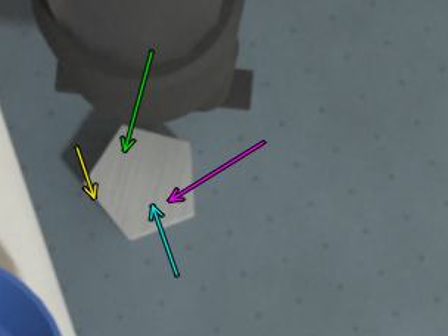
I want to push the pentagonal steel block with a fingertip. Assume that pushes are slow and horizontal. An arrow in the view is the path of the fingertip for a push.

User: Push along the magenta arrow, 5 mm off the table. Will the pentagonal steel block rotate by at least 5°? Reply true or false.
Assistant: true
